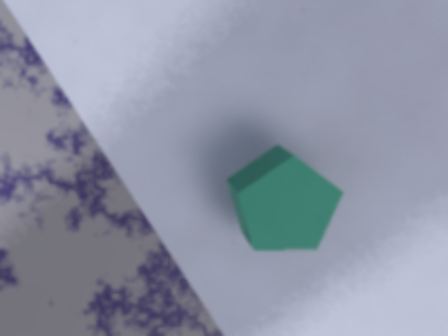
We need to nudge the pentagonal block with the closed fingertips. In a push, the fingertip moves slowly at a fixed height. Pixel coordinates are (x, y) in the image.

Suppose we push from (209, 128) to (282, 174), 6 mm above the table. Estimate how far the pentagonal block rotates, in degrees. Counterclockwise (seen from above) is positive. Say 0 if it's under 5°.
-28
